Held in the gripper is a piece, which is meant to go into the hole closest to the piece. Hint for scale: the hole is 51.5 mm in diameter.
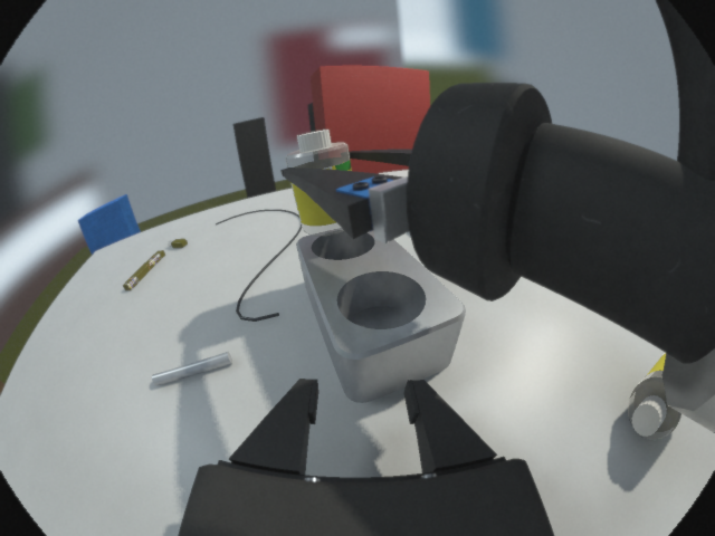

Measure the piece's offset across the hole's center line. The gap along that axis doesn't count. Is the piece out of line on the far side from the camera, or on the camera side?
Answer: On the far side from the camera, 11.4 mm.

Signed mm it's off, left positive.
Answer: 7.8 mm

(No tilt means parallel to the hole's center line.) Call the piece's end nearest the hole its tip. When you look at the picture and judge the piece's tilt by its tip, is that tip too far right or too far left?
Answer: The tip is too far right.

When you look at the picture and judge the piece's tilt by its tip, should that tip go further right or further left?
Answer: The tip should go further left.
